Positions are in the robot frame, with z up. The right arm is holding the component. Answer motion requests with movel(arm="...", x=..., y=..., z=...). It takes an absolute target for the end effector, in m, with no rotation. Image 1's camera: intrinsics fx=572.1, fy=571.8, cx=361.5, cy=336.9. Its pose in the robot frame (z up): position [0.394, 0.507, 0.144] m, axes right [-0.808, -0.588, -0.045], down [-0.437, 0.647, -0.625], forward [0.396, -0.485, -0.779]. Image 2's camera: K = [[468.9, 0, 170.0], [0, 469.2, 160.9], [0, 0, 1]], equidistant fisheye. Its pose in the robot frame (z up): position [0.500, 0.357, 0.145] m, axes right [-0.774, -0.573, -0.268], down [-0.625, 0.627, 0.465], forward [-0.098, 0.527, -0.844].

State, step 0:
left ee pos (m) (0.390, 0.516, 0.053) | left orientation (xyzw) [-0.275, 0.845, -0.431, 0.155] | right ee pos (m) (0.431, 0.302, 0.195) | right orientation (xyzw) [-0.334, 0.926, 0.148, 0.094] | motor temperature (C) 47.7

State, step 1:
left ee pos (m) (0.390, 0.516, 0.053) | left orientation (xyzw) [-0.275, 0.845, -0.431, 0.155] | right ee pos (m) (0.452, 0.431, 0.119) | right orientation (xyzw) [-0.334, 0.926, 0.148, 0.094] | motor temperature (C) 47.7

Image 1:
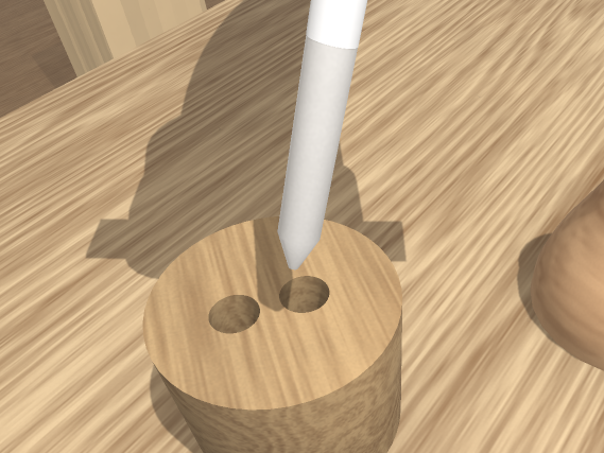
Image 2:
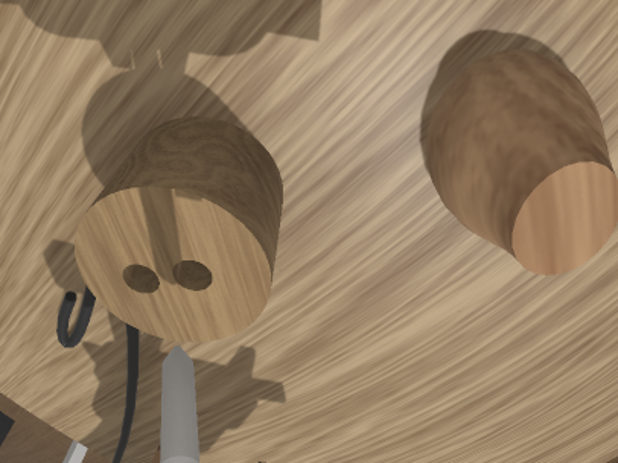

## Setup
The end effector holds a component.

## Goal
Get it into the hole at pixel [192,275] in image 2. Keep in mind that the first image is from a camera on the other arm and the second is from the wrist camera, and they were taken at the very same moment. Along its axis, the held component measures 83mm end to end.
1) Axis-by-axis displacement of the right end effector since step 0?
(0.021, 0.129, -0.076)
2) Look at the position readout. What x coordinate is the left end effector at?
0.390
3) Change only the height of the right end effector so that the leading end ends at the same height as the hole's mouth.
movel(arm="right", x=0.452, y=0.431, z=0.100)
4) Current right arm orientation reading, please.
[-0.334, 0.926, 0.148, 0.094]
